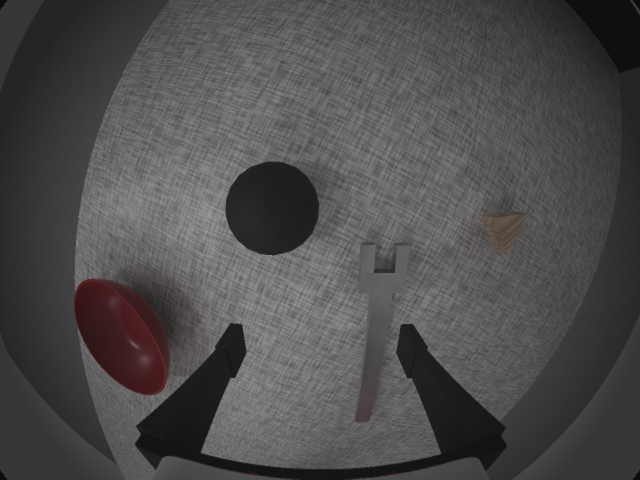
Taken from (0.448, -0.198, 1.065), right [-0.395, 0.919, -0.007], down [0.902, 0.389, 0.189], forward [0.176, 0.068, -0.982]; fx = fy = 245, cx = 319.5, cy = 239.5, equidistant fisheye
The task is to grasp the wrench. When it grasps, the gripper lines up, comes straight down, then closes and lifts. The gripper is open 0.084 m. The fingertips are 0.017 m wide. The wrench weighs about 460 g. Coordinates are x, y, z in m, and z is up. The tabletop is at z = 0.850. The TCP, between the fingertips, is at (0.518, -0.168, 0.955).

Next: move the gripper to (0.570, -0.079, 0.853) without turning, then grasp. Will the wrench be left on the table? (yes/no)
no
